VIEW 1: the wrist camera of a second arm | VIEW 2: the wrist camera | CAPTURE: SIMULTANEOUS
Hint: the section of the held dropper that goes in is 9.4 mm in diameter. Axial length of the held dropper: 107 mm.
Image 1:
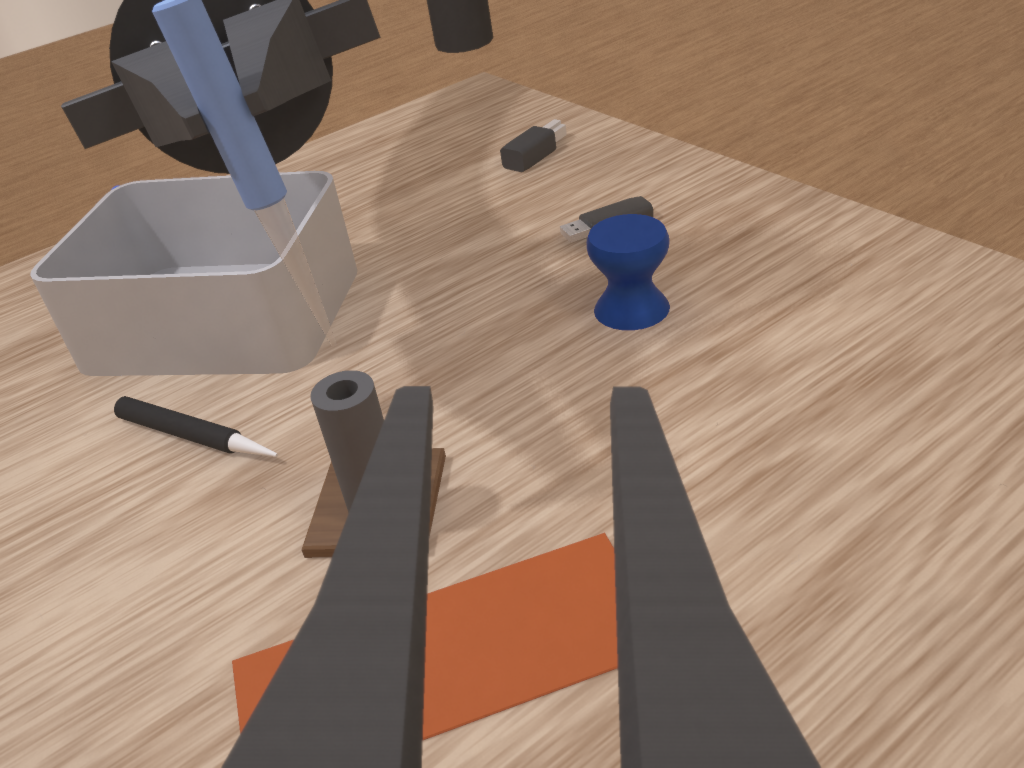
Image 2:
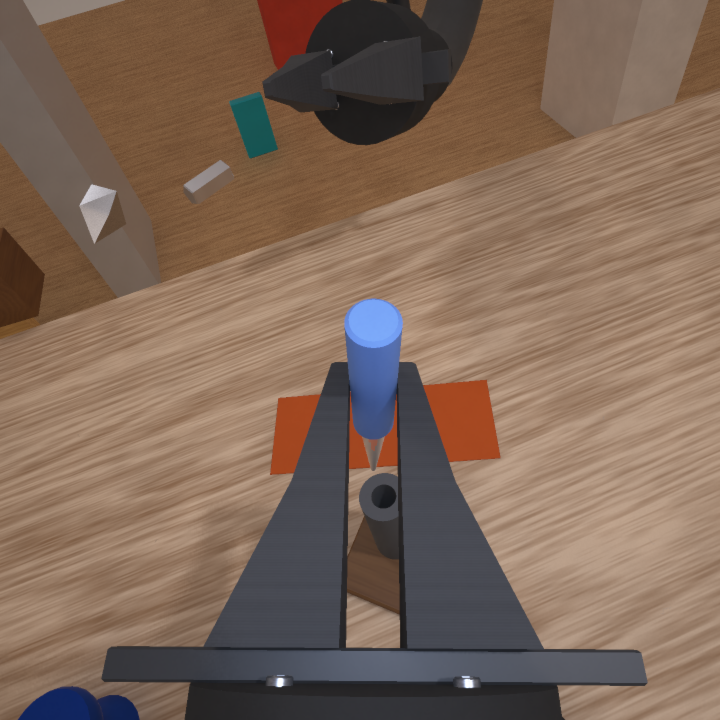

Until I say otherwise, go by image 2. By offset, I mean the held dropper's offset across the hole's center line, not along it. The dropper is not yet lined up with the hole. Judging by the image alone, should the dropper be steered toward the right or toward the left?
Toward the right
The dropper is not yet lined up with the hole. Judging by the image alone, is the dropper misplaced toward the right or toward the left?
Toward the left
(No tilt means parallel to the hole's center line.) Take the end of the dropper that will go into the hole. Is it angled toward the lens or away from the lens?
Away from the lens
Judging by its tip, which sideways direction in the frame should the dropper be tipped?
Right
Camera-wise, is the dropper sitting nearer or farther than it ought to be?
farther
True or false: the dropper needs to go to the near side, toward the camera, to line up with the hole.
True
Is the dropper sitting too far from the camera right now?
Yes
